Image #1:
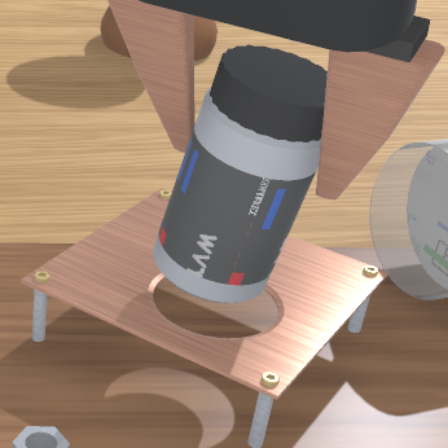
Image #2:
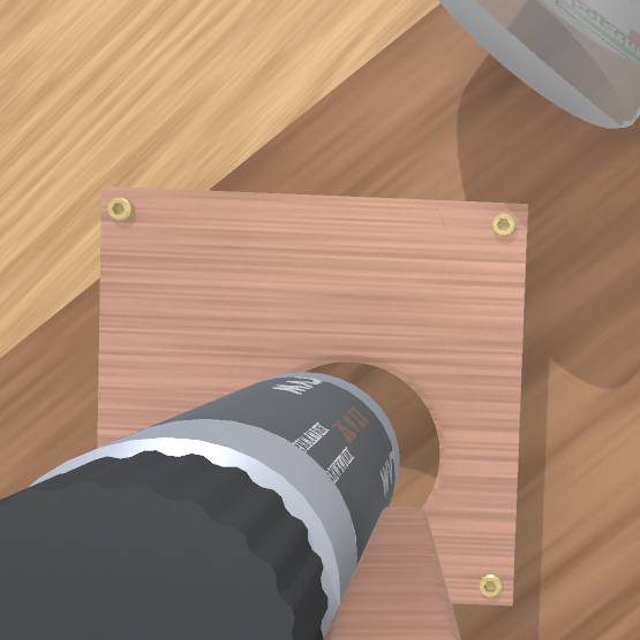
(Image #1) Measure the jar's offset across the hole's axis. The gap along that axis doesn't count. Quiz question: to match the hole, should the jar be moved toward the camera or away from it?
Toward it

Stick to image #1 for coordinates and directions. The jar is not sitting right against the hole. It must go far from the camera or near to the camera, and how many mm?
Near to the camera, by 2.8 mm.

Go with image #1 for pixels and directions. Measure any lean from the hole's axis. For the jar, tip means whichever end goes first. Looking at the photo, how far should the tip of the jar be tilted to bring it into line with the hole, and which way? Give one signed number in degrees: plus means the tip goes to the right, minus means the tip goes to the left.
9°

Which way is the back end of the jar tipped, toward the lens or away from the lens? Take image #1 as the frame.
Toward the lens

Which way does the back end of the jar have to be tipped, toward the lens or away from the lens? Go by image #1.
Away from the lens

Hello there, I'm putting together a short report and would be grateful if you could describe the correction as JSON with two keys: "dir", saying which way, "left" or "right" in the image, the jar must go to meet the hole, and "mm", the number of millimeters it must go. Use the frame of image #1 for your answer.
{"dir": "right", "mm": 4.7}

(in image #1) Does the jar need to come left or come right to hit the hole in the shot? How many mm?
Right, 4.7 mm

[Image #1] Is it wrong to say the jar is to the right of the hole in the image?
Yes
